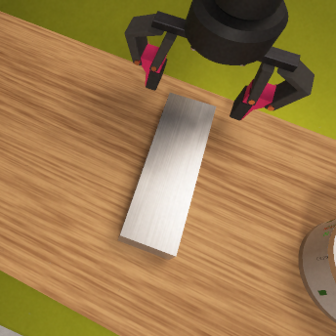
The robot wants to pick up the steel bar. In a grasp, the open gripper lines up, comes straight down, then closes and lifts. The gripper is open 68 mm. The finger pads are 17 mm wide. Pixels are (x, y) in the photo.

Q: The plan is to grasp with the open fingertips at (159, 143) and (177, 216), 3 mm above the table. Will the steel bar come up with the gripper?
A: No.
